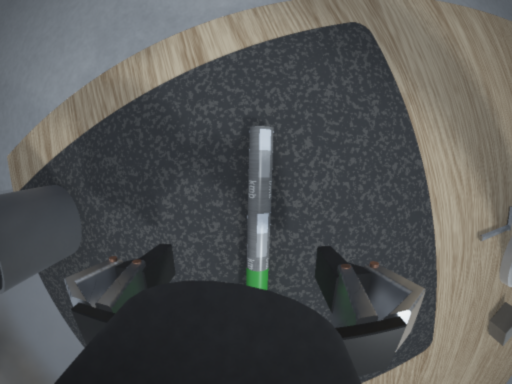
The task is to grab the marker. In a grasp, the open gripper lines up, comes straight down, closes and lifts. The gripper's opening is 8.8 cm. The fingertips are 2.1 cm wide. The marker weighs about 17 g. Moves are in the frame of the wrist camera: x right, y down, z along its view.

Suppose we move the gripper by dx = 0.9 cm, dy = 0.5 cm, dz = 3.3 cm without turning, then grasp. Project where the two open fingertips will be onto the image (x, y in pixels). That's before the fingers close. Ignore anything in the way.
(200, 254) and (316, 255)

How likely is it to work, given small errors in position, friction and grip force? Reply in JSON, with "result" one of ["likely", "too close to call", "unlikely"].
{"result": "likely"}
